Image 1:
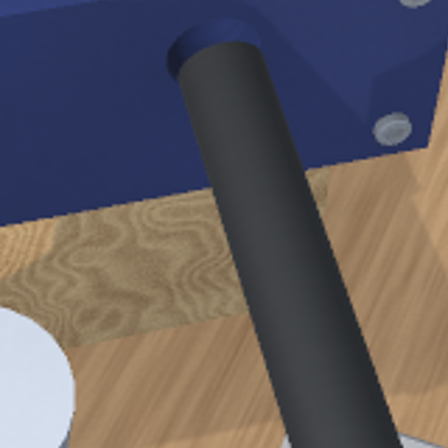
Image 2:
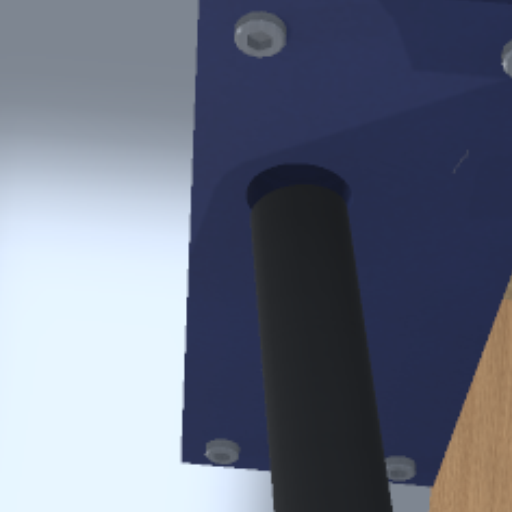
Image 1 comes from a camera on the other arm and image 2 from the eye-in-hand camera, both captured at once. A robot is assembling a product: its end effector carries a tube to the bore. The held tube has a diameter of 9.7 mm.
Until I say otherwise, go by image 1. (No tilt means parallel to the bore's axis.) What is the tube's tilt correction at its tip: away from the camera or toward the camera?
The tip needs 7° away from the camera.
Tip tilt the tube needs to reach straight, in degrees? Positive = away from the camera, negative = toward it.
+7°
